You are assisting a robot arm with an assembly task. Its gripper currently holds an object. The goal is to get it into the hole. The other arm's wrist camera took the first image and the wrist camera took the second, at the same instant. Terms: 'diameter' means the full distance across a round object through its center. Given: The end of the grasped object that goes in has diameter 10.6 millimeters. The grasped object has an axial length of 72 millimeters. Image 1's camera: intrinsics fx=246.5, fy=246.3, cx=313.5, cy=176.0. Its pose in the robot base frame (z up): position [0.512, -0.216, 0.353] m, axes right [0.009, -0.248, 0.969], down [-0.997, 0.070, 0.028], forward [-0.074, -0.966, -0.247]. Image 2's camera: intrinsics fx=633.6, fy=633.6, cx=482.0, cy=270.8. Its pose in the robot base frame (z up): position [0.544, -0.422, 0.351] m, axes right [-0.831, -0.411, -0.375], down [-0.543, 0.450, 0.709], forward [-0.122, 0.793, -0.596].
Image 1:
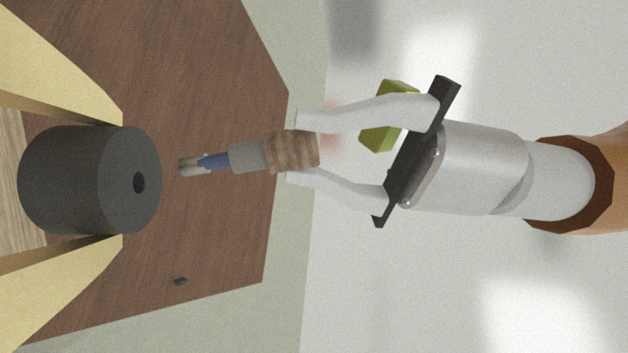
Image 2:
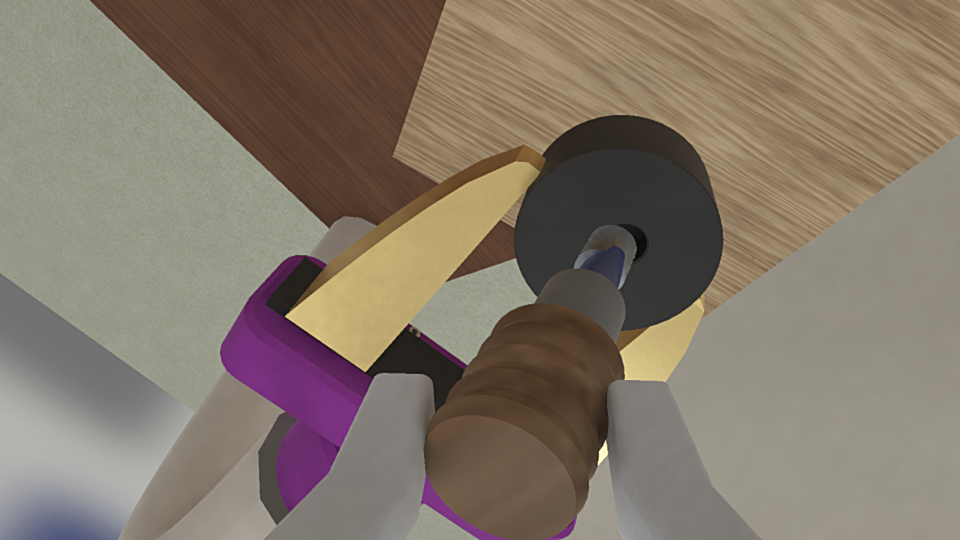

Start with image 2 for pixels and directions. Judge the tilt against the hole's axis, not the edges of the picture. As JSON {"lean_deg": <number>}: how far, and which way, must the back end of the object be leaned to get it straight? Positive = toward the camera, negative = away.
{"lean_deg": -2}
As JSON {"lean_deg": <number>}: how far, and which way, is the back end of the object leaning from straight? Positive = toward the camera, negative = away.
{"lean_deg": 2}
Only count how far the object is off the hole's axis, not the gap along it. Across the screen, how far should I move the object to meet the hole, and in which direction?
3 mm to the right
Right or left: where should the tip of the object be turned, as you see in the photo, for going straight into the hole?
left
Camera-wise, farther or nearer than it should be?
Nearer
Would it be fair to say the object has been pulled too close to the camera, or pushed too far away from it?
pulled
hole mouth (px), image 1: (139,182)
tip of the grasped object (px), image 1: (183,166)
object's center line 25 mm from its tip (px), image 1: (230,159)
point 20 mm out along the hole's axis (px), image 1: (181,182)
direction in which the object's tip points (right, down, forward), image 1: [-0.99, 0.16, -0.03]
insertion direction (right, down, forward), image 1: [-0.99, 0.00, -0.13]
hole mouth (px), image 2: (624,244)
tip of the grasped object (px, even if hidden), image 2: (612,246)
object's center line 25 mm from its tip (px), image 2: (584,301)
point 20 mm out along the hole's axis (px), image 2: (623,285)
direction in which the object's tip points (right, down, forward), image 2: [0.37, -0.45, 0.81]
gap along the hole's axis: 19 mm
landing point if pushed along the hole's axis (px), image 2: (614,211)
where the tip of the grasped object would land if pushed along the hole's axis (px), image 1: (145,166)
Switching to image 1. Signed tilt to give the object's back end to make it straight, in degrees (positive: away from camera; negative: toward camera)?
+5°
